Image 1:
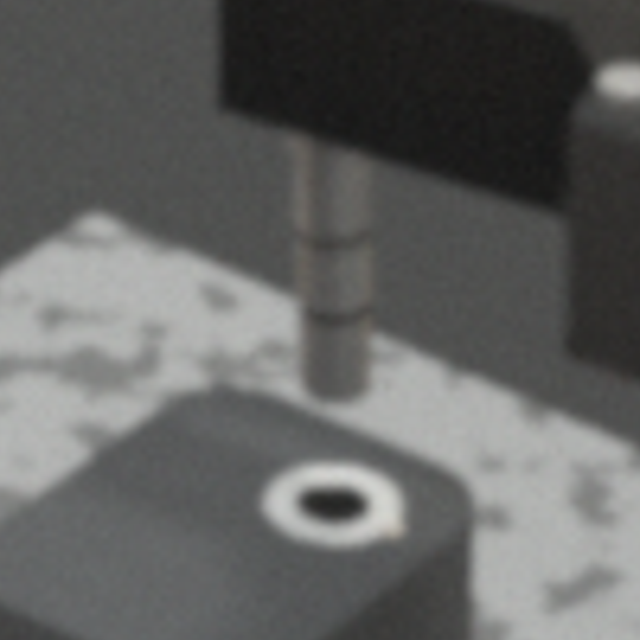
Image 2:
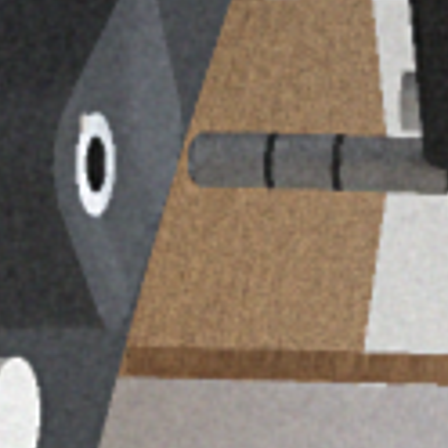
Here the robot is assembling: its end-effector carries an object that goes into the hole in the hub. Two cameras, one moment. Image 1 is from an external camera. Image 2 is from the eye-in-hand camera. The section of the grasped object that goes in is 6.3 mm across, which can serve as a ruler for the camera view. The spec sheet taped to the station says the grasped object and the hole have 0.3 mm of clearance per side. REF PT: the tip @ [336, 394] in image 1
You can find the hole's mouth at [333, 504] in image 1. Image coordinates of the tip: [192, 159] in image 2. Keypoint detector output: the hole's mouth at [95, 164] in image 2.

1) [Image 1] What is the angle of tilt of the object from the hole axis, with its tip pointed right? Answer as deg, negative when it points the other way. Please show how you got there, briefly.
Tip at [336, 394]
20 mm back along its center line: [331, 197]
If it were straight, that would be at [340, 199]
The difference has a component of 9.0 px left
At about 11.7 px/mm, that's 9.0 / 11.7 = 0.8 mm
Its rear end leans asin(0.8 / 20) = 2° that way, so its tip points right
So: 2

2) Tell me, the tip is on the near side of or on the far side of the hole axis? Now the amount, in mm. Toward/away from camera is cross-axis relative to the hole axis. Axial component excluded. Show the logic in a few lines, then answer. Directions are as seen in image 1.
Image 1: tip at [336, 394], hole at [333, 504]
Image 2: tip at [192, 159], hole at [95, 164]
Let g be the gap along the axis, d the offset away from image 1's camera, and s the offset to the right in image 1
s ≈ 0.1 mm
In image 1 it looks 9.6 mm out along the axis: 0.82 g + 0.57 d = 9.6
In image 2 it looks -0.3 mm across the axis (down is positive): 0.97 d - 0.25 s = -0.3
Solving: g = 11.9 mm, d = -0.3 mm
So: 0.3 mm to the near side

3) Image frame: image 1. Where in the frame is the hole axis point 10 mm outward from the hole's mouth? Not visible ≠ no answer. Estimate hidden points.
[334, 409]

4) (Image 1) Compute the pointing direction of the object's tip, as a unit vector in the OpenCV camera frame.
[0.09, 0.92, 0.38]

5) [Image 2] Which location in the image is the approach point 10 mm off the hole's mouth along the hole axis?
[177, 162]

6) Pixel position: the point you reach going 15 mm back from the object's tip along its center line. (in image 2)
[322, 162]

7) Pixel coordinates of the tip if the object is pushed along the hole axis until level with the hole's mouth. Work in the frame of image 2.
[95, 161]

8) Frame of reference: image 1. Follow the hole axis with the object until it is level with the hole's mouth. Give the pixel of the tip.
[334, 506]

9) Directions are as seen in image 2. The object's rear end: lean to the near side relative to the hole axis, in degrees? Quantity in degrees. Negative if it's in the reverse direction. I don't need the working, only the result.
-2
